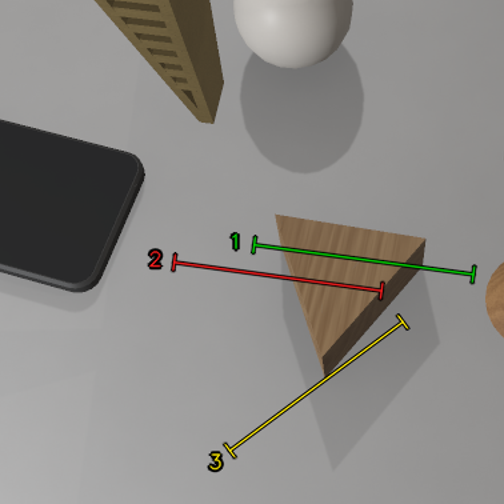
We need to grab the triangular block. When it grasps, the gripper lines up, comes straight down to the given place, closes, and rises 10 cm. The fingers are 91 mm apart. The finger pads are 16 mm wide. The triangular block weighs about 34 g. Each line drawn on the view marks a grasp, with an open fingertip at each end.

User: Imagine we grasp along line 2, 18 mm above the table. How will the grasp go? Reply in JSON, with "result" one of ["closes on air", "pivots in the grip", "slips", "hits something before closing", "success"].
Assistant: {"result": "hits something before closing"}
